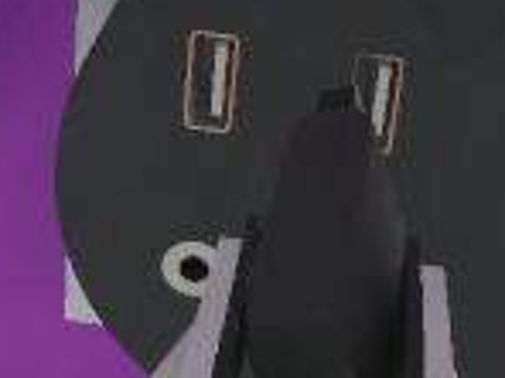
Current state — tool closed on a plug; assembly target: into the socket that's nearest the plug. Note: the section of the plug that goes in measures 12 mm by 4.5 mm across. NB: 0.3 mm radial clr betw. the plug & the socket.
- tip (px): [352, 134]
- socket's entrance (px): [373, 104]
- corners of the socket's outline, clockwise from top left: [358, 55], [401, 60], [386, 151], [346, 146]
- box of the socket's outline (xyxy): [346, 55, 401, 151]
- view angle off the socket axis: 27°
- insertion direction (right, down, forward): [0.09, -0.38, 0.92]
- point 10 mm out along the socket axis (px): [370, 143]
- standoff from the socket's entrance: 7 mm
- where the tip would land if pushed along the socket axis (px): [354, 106]
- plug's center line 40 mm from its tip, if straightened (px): [333, 349]
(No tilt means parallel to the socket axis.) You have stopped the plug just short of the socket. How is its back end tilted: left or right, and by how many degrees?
Left, 2°
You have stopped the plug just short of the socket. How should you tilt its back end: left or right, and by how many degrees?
Right, 2°
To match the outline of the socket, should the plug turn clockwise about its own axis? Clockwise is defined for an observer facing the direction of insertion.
yes
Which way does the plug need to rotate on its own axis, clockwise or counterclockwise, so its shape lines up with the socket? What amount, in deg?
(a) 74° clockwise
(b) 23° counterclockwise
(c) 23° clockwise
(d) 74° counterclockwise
c
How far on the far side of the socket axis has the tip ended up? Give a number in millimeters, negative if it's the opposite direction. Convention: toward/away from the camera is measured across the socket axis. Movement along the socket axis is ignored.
0
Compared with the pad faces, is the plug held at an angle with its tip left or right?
right
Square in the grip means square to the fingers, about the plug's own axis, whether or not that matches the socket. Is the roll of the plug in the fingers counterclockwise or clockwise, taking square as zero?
counterclockwise
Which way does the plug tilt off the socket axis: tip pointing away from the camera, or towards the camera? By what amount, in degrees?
away, 4°
